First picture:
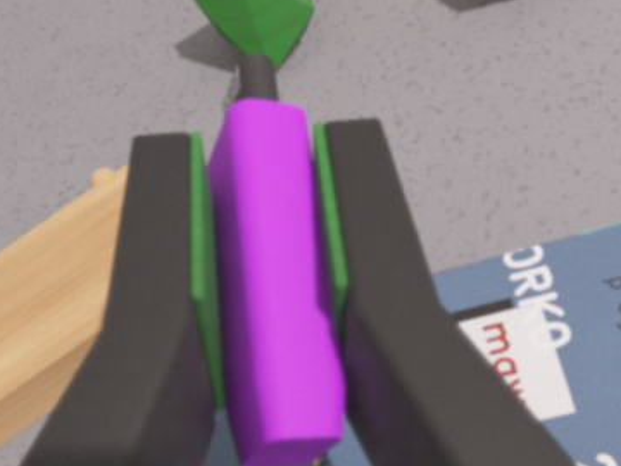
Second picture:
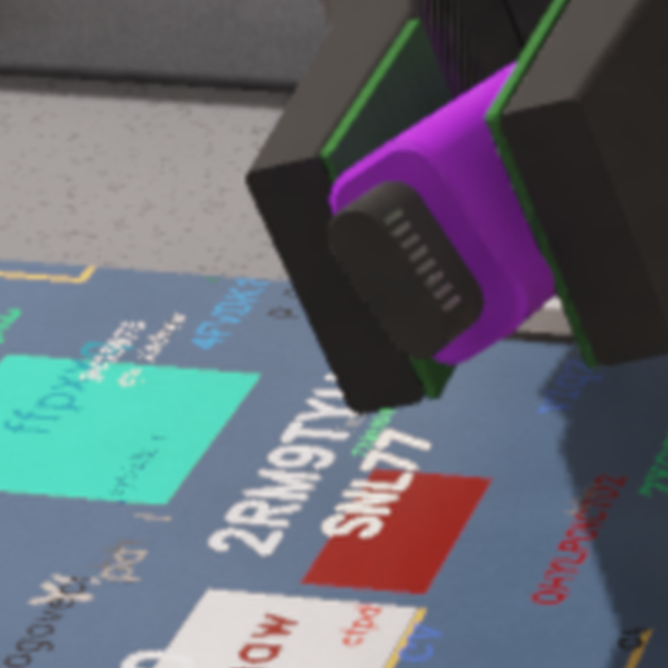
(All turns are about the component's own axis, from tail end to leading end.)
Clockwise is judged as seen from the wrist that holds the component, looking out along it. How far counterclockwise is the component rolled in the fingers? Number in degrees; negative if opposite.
-18.5

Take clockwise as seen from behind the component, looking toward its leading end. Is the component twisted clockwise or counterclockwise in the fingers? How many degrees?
clockwise, 18.5°

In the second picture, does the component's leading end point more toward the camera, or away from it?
toward

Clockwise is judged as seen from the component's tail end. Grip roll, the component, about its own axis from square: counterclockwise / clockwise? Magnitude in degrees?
clockwise, 18.5°

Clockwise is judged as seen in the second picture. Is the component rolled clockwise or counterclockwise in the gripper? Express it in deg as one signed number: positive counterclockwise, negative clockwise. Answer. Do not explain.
18.5
